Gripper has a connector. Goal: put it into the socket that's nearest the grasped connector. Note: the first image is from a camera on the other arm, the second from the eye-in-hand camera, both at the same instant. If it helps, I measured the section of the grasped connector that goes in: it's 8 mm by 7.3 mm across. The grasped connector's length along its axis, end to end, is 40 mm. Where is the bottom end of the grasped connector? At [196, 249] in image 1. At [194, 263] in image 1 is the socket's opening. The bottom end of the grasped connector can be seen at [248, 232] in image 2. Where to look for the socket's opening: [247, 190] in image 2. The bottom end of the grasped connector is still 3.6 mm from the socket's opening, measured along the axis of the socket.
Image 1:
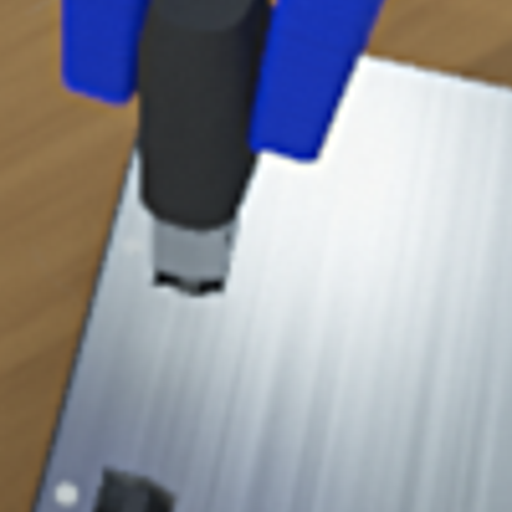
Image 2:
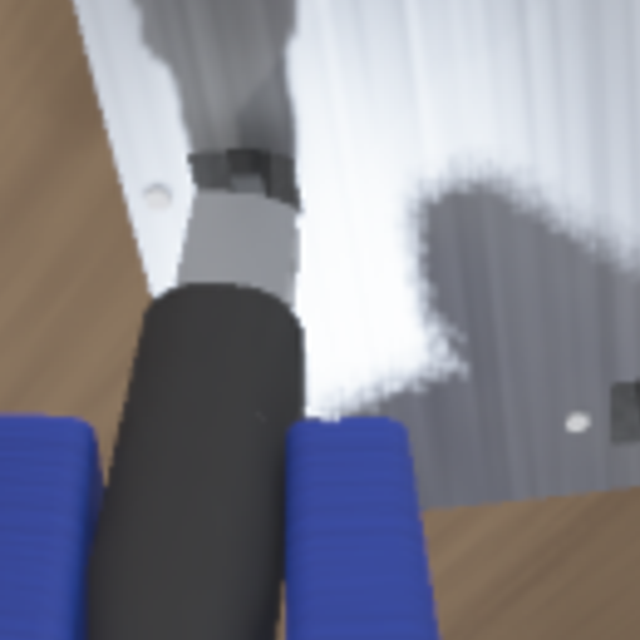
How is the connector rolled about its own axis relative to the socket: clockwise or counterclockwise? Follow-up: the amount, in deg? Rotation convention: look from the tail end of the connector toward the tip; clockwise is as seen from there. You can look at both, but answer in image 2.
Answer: Clockwise, 7 degrees
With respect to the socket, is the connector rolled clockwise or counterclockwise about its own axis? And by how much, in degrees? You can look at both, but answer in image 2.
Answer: Clockwise, 7 degrees
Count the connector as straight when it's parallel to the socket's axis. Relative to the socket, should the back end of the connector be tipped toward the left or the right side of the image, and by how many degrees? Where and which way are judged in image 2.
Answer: Toward the right side, 5 degrees
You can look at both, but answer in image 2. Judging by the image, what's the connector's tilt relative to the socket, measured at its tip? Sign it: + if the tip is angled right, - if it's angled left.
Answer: 5°
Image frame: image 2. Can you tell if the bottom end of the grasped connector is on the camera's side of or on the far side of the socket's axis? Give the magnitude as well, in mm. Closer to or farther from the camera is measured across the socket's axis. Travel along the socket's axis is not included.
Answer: Far side, 0.7 mm
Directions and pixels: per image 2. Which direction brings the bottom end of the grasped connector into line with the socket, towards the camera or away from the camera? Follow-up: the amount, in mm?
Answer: Towards, 0.7 mm
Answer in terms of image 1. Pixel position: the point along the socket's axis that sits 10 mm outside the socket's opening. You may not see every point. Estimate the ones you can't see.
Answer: [204, 208]
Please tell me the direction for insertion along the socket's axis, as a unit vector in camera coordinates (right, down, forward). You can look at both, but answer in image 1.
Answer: [-0.02, 0.63, 0.78]
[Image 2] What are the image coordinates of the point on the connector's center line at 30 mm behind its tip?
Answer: [189, 571]
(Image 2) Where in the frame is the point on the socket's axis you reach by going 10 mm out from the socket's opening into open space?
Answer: [243, 290]
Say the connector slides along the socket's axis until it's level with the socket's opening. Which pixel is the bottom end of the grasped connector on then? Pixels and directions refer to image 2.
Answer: [249, 197]
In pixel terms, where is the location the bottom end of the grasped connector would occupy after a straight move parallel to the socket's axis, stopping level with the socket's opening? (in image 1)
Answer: [193, 268]
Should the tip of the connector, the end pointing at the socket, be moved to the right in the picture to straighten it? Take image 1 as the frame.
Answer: No
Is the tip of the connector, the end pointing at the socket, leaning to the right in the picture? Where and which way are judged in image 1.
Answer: Yes
